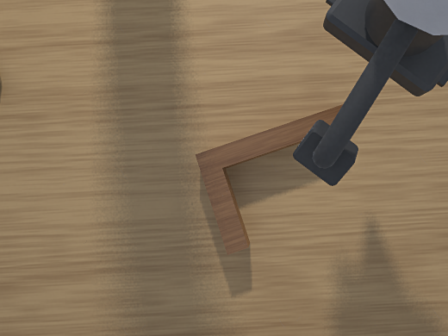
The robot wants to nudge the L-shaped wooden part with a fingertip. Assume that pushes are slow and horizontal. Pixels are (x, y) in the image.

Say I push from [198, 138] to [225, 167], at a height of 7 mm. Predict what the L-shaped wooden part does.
It slides, and turns counterclockwise by about 20° (seen from above).
